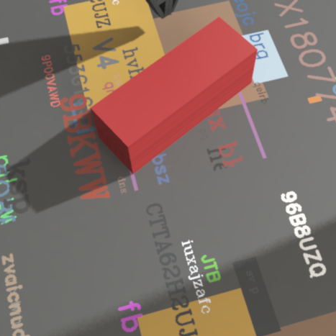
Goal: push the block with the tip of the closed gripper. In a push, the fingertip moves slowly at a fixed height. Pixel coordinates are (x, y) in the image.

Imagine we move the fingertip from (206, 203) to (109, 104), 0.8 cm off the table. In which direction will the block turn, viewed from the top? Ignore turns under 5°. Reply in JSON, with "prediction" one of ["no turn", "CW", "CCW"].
{"prediction": "CW"}
